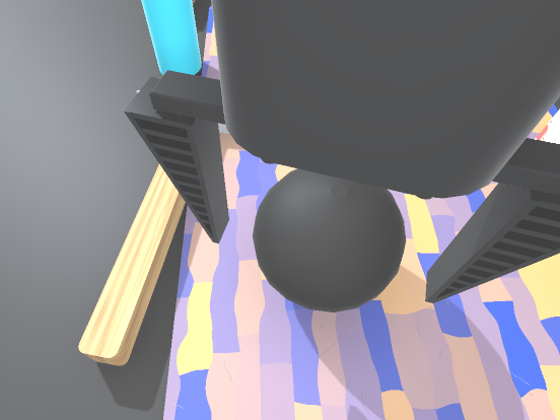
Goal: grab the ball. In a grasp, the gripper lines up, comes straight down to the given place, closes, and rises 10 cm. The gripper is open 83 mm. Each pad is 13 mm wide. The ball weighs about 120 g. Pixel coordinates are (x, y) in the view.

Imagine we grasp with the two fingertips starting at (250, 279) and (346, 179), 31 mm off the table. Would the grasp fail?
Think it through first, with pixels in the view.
Way in: clear.
The fingers overlap it by 42 mm from their tips.
Width at the pads: 71 mm
Once gripped, the pads press on it about 20° from head-on.
Weight: about 120 g
Center of mass: (326, 236), 15 mm horizontally from the middle of where it's gripped
The pads can hold that.
Answer: No.
